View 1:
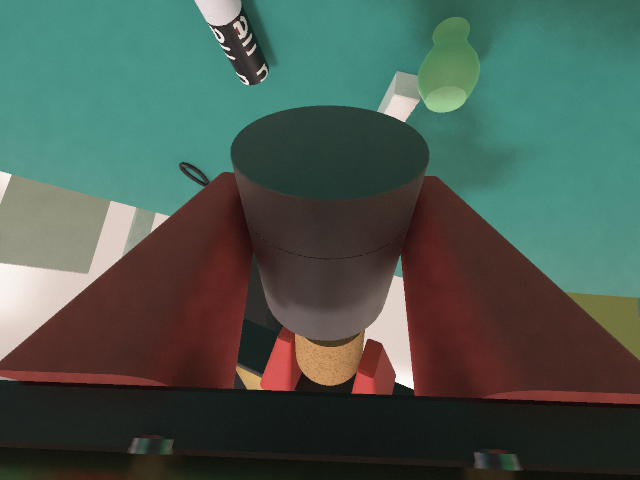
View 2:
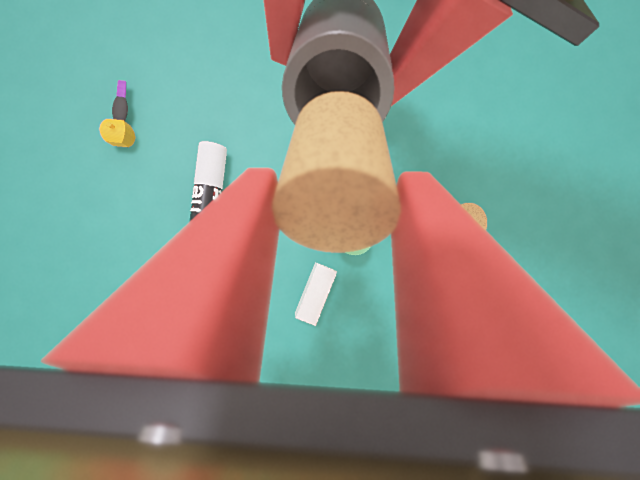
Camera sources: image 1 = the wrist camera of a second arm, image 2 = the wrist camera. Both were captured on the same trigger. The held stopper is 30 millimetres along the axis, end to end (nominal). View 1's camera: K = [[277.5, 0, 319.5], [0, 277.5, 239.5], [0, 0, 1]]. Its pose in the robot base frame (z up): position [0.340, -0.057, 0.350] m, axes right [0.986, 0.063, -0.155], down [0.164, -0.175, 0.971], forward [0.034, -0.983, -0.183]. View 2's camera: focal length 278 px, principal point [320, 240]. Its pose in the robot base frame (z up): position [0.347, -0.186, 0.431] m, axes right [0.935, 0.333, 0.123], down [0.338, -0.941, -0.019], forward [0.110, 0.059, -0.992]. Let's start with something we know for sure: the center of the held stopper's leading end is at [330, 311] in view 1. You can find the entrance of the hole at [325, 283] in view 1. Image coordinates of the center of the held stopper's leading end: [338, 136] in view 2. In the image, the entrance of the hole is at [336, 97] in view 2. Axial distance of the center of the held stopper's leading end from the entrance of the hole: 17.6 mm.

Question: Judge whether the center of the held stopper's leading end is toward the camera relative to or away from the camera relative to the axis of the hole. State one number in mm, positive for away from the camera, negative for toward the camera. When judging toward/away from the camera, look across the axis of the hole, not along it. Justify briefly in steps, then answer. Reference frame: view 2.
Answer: View 2: leading end at [338, 136], hole at [336, 97]
View 1: leading end at [330, 311], hole at [325, 283]
Let g be the gap along the axis, d the offset away from view 2's camera, and s the offset to the right in view 2
s ≈ 1.3 mm
In view 2 it looks 9.4 mm out along the axis: 0.46 g + 0.89 d - 0.01 s = 9.4
In view 1 it looks 9.5 mm out along the axis: 0.59 g - 0.77 d + 0.27 s = 9.5
Solving: g = 17.5 mm, d = 1.5 mm
So: 1.5
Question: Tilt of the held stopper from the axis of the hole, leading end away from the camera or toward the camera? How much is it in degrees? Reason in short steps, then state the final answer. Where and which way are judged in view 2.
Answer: Leading end at [338, 136]
20 mm back along its center line: [336, 186]
If it were straight, that would be at [335, 186]
The difference has a component of 0.1 px toward the camera
At about 3.15 px/mm, that's 0.1 / 3.15 = 0.0 mm
Its tail end leans asin(0.0 / 20) = 0° that way
So: 0°
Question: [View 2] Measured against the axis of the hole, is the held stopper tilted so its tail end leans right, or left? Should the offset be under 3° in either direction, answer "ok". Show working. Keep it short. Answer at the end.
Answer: Leading end at [338, 136]
20 mm back along its center line: [336, 186]
If it were straight, that would be at [335, 186]
The difference has a component of 1.2 px right
At about 4.25 px/mm, that's 1.2 / 4.25 = 0.3 mm
Its tail end leans asin(0.3 / 20) = 1° that way, so its leading end points left
So: ok
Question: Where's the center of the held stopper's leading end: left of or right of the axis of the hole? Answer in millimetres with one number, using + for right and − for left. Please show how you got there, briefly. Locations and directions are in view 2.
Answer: Leading end at [338, 136], hole at [336, 97]
Gap along the axis ≈ 17.6 mm
Pushed straight in, it lands at [340, 103]
Its miss has a component of 4.0 px right
Scale that way ≈ 3.2 px/mm
Offset = 4.0 / 3.2 = 1.2 mm
So: 1.2
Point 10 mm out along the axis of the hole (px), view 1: [325, 302]
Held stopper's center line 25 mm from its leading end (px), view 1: [329, 344]
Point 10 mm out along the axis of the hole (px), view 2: [335, 115]
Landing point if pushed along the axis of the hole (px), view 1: [331, 280]
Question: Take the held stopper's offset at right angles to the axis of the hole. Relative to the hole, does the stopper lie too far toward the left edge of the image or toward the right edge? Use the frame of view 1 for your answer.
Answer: It lies too far toward the right edge.
